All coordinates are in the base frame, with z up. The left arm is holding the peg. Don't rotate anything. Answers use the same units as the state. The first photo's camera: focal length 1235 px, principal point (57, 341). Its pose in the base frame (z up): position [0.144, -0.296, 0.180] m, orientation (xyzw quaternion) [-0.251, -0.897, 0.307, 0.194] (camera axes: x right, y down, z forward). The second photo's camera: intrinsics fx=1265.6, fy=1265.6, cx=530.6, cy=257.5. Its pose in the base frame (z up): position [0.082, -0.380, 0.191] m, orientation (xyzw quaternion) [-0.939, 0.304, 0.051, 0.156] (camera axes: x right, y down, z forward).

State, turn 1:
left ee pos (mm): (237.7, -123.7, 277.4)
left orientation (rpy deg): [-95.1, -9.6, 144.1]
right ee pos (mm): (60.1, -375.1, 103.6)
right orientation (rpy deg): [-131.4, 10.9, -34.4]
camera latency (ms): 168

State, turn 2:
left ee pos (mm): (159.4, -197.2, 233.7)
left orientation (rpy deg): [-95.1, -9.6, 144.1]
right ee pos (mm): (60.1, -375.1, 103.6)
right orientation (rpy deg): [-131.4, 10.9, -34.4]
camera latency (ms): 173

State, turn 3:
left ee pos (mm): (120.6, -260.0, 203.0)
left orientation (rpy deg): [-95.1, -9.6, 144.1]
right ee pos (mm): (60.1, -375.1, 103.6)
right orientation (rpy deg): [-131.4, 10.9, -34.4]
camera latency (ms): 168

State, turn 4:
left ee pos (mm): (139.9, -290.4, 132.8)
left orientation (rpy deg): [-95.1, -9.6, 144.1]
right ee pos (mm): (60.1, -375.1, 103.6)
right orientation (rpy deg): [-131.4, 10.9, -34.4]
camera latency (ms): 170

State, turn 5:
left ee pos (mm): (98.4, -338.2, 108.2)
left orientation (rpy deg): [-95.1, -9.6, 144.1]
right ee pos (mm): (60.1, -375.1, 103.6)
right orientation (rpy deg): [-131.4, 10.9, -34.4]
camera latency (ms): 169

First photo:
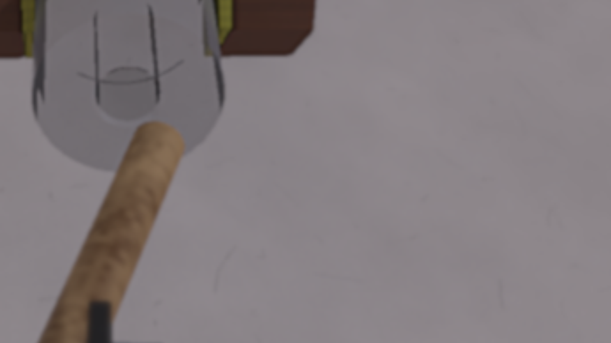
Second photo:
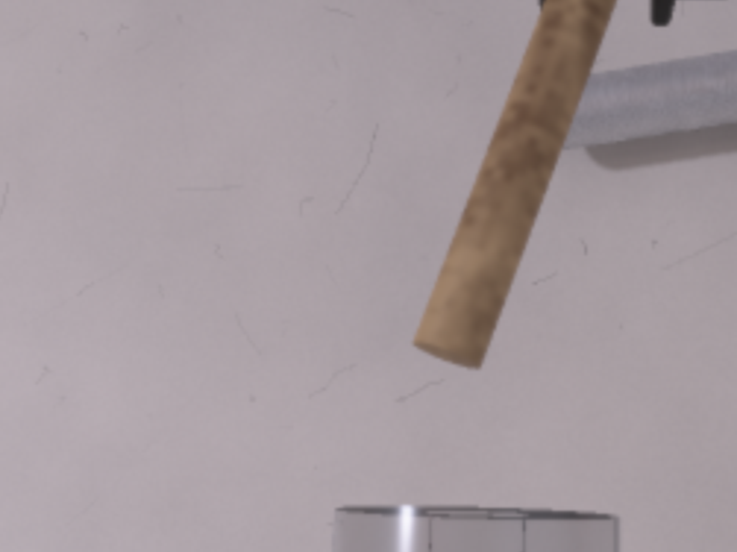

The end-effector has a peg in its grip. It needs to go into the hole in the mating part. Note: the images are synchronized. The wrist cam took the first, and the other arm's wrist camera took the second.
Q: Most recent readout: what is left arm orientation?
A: [-95.1, -9.6, 144.1]
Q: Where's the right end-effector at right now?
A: (60.1, -375.1, 103.6)
